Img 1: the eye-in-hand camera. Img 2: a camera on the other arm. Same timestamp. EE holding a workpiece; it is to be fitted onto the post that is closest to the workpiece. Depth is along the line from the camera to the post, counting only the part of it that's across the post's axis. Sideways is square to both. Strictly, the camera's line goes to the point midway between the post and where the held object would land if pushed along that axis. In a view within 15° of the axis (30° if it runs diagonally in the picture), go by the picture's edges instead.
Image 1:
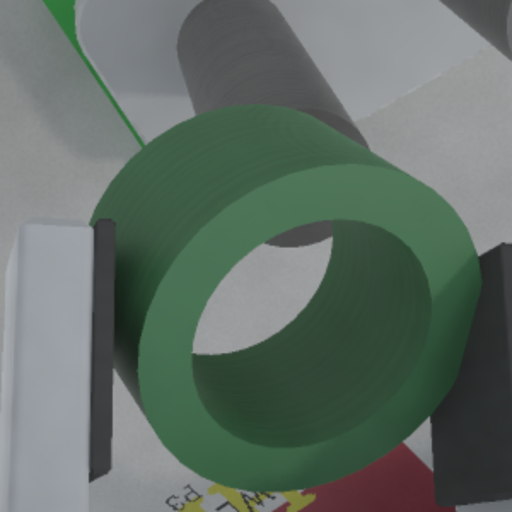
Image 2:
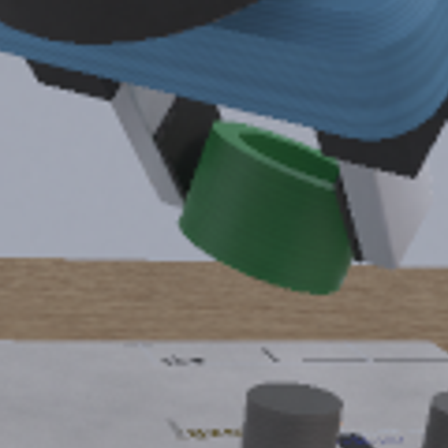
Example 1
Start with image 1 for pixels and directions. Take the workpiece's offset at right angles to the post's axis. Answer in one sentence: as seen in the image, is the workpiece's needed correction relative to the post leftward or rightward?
Its needed correction is rightward.

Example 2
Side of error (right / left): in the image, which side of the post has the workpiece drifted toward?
Left

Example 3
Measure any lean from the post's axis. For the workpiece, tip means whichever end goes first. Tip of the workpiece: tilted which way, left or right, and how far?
15° to the left

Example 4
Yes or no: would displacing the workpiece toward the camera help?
No

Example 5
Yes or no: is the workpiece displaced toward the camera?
Yes
